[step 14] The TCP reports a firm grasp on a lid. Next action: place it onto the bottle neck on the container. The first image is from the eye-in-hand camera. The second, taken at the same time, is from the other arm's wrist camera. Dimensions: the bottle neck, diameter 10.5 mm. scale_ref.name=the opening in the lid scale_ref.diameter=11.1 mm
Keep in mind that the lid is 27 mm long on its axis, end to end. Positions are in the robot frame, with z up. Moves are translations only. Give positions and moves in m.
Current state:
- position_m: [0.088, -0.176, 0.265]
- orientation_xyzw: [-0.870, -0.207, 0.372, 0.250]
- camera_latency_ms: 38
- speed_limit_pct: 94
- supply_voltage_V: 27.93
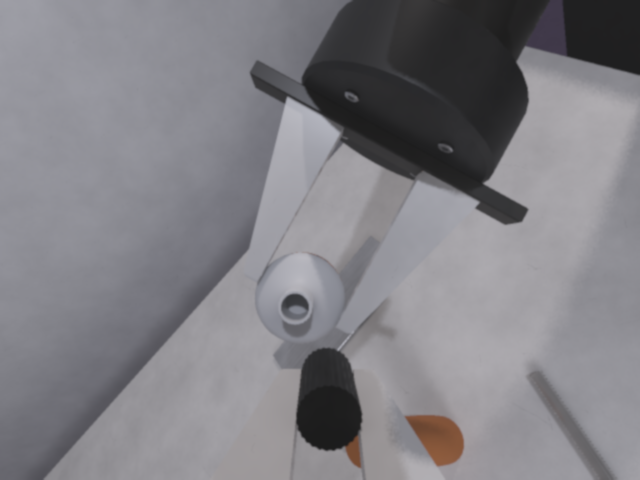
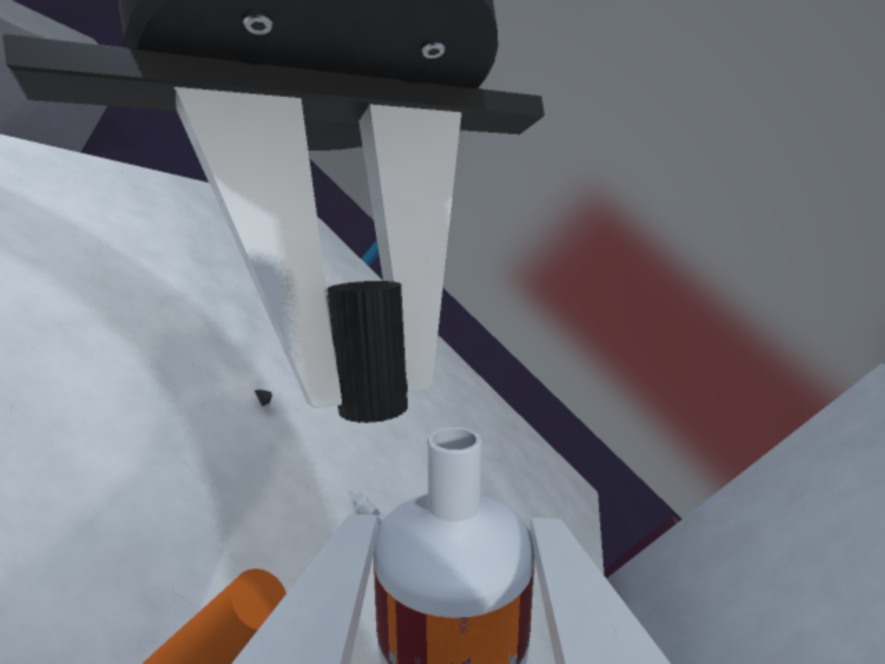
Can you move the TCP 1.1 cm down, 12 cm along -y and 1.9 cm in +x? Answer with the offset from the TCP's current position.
[0.019, -0.120, -0.011]
